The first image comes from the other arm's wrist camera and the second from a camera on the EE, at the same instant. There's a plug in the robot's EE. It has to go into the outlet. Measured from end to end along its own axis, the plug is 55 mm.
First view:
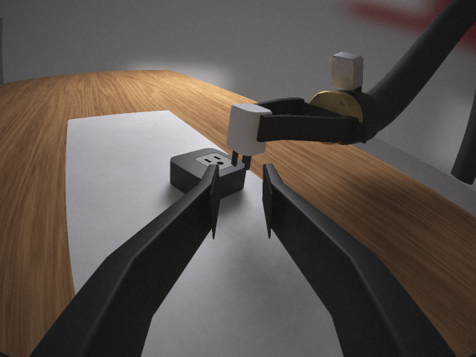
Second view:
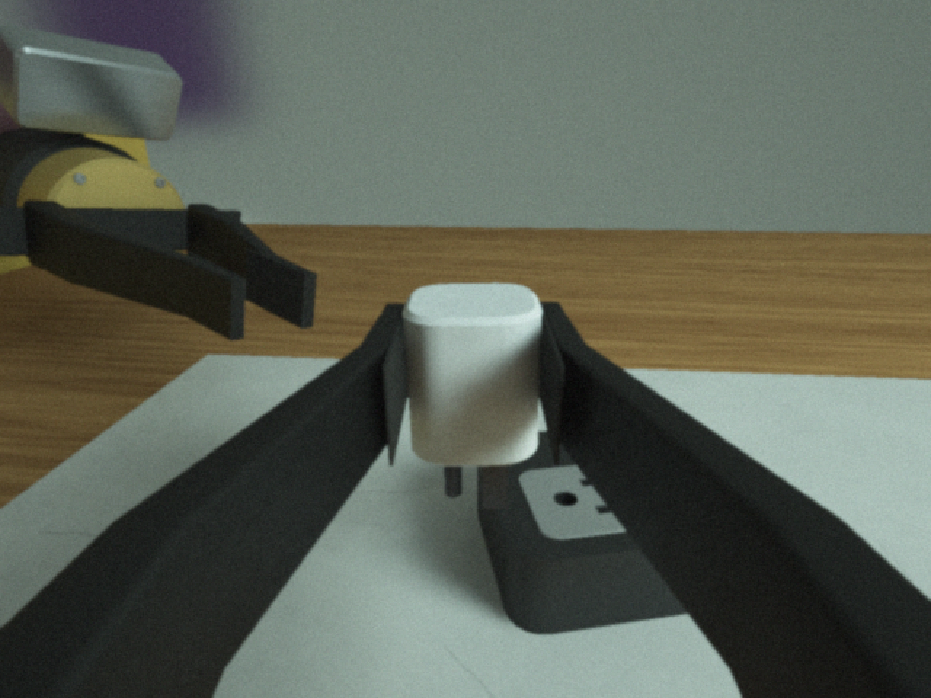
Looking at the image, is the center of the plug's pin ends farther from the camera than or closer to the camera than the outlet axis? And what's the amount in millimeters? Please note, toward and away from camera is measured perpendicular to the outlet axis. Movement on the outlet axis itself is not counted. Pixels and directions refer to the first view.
19.7 mm closer
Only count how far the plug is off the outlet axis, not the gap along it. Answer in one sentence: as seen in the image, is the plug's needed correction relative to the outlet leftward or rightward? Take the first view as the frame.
Its needed correction is leftward.
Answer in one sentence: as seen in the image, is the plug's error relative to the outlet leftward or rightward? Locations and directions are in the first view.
Its error is rightward.
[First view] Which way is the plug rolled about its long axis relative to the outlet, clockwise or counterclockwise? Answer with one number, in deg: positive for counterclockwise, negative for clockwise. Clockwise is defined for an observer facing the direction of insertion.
-9.8
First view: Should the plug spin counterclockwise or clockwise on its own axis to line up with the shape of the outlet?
counterclockwise
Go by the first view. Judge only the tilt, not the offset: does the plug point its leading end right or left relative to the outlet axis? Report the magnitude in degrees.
0.3° left
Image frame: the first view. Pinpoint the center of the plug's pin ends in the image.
(242, 166)
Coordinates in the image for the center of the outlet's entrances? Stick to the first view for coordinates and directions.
(216, 161)
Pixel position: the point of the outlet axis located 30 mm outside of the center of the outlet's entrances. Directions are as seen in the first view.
(219, 132)
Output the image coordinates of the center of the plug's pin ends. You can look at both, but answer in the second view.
(475, 493)
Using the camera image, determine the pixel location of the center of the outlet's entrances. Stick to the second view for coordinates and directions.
(585, 496)
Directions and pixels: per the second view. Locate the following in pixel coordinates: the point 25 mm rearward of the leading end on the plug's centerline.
(473, 411)
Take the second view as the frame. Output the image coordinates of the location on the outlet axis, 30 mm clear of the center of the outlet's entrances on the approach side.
(592, 402)
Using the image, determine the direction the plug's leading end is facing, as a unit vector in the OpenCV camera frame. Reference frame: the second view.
[0.02, 0.92, 0.38]
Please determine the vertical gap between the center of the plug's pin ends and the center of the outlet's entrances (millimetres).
6.4
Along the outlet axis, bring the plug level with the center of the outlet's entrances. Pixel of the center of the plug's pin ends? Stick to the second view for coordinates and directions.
(475, 512)
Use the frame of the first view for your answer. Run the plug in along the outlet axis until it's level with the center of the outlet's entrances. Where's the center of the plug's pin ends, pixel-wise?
(241, 172)
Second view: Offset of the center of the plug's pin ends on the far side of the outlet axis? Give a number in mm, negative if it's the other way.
-10.7
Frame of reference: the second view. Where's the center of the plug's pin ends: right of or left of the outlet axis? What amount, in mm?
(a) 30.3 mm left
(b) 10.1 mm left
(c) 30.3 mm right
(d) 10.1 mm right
a
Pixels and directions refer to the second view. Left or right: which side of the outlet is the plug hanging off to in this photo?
left
